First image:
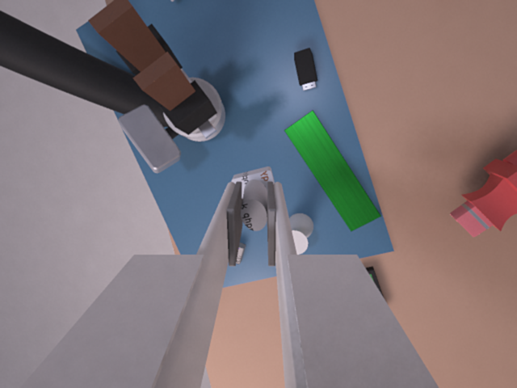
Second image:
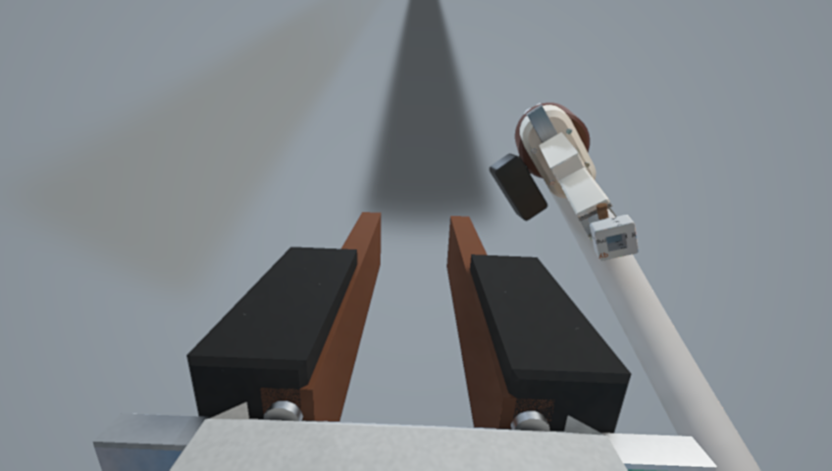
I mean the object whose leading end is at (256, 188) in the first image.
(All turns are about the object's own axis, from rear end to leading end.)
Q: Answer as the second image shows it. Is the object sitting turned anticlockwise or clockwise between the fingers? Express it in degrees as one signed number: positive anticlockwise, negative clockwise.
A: -14
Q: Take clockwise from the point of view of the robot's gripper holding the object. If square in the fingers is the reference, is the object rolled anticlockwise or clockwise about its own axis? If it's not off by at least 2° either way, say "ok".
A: anticlockwise
